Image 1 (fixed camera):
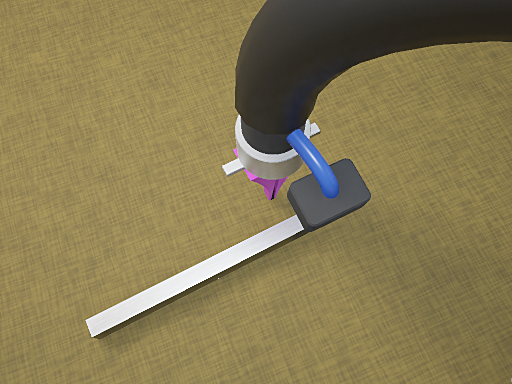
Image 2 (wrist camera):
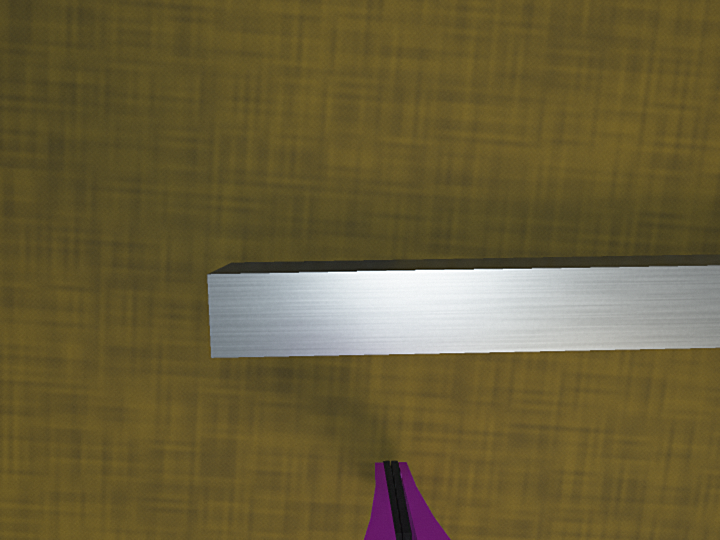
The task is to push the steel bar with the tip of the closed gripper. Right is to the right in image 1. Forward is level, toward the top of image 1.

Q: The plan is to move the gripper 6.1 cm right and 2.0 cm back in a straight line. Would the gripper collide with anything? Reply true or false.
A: true
